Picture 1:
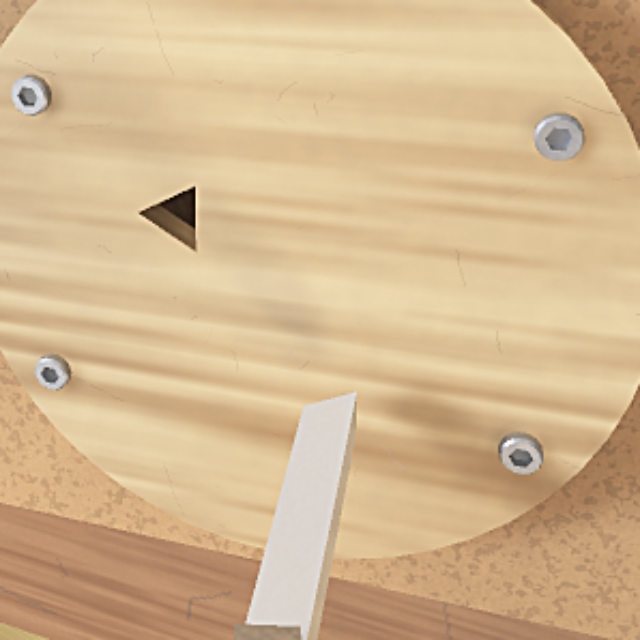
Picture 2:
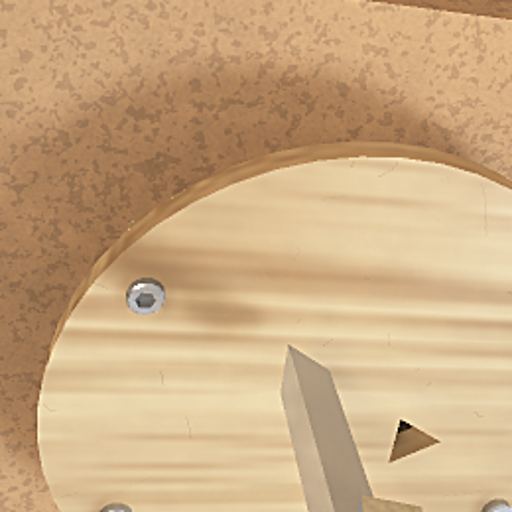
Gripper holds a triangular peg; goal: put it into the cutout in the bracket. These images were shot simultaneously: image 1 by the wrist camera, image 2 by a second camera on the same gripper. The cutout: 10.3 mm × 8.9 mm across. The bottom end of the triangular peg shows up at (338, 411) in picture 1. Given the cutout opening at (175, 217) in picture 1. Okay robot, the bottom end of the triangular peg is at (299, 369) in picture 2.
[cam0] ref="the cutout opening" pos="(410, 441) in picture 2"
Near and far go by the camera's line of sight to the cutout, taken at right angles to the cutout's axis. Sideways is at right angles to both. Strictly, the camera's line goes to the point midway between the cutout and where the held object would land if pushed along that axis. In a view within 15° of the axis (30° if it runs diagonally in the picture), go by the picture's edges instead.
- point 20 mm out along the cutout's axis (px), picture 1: (122, 280)
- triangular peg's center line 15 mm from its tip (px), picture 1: (318, 501)
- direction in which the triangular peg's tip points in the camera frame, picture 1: [0.28, -0.46, 0.84]
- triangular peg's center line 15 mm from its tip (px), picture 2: (317, 432)
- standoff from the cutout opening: 7.8 mm
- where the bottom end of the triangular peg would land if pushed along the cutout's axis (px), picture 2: (292, 334)
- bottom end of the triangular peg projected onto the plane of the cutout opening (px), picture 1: (347, 379)
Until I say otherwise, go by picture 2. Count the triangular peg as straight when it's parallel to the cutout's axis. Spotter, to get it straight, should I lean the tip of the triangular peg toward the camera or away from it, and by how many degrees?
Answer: Toward the camera, 8.9°
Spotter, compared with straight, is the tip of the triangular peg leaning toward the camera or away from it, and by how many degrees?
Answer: Away from the camera, 8.9°
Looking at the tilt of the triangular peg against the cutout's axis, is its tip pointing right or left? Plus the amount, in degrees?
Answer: 3.5 degrees left
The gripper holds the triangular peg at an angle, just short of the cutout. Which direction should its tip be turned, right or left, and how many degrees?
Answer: Right, 3.5 degrees
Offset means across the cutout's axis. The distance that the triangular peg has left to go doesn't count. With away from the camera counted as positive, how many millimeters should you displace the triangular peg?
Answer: 30.9 mm
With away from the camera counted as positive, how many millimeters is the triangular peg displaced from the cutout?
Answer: -30.9 mm
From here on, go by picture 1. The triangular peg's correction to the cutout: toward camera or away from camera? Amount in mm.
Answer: Toward camera, 10.7 mm.
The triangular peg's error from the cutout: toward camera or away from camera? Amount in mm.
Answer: Away from camera, 10.7 mm.
